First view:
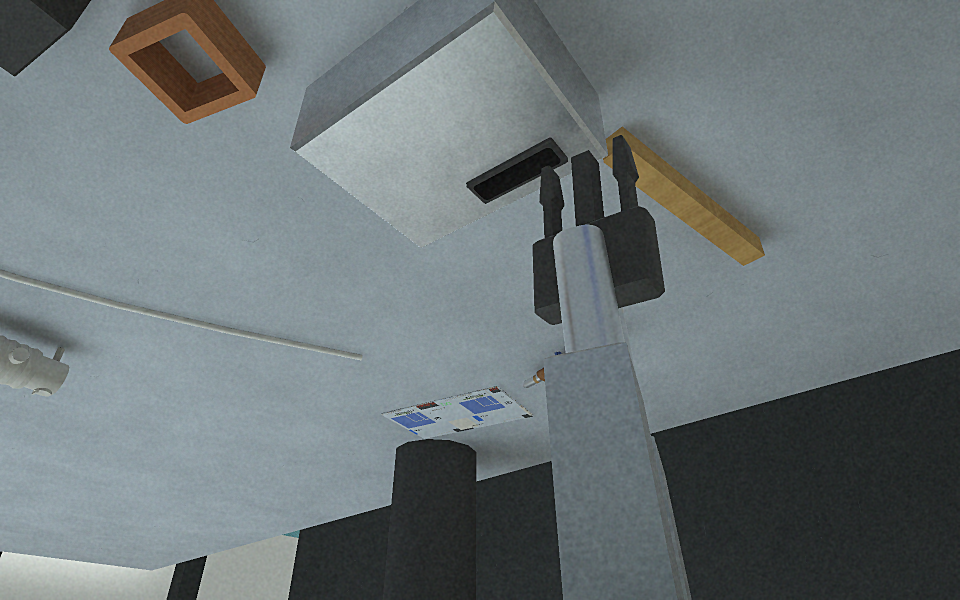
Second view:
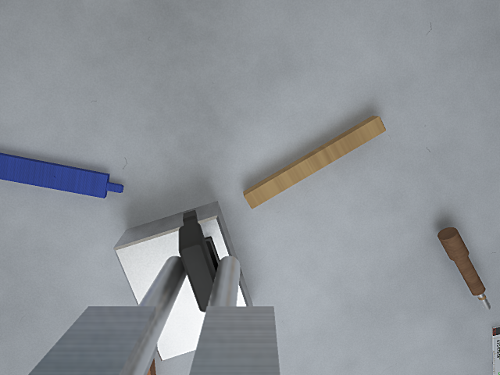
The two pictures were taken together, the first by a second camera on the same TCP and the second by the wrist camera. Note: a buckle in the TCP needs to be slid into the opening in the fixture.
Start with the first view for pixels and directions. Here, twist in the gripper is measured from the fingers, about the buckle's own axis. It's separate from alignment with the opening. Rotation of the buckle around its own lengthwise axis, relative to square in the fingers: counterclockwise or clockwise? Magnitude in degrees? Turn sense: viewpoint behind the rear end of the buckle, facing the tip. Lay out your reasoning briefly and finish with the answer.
Across its tip, its midline runs from [546, 174] to [626, 141]
Square in the fingers, that would run from [542, 168] to [629, 148]
So it's rolled about 14° counterclockwise
=> counterclockwise, 14°
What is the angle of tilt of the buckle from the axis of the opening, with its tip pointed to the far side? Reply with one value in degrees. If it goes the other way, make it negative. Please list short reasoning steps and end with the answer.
If it were straight, the buckle would be seen about 43° from end-on
It's seen about 50° from end-on
Its rear end leans 50 - 43 = 7° to the far side, so its tip points to the near side
=> -7
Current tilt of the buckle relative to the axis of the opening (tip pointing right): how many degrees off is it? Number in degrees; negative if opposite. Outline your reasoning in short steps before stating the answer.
Tip at [584, 158]
10 mm back along its center line: [587, 190]
If it were straight, that would be at [588, 187]
The difference has a component of 1.1 px left
At about 4.21 px/mm, that's 1.1 / 4.21 = 0.3 mm
Its rear end leans asin(0.3 / 10) = 2° that way, so its tip points right
=> 2
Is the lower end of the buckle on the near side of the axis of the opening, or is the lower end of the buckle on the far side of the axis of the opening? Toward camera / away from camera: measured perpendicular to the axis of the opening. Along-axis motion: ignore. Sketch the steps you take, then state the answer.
The first view: tip at [584, 158], opening at [515, 175]
The second view: tip at [196, 233], opening at [211, 265]
Let g be the gap along the axis, d the offset away from the first view's camera, and s the offset to the right in the first view
s ≈ 18.2 mm
In the first view it looks -3.2 mm out along the axis: 0.7 g + 0.71 d - 0.06 s = -3.2
In the second view it looks -7.5 mm across the axis (right is positive): 0.99 d + 0.13 s = -7.5
Solving: g = 7.1 mm, d = -10.0 mm
=> near side
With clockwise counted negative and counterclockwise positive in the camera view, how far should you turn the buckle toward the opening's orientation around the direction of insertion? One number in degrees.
+2°
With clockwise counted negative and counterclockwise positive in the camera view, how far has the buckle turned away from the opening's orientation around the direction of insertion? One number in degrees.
-2°
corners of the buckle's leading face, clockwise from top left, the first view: [540, 168], [621, 134], [631, 148], [551, 180]
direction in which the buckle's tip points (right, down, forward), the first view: [0.02, -0.89, 0.46]
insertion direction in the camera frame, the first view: [0.01, -0.83, 0.56]
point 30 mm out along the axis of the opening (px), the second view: [209, 297]
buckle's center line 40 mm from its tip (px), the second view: [201, 277]
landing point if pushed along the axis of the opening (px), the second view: [197, 227]
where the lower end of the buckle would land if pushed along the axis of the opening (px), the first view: [582, 139]
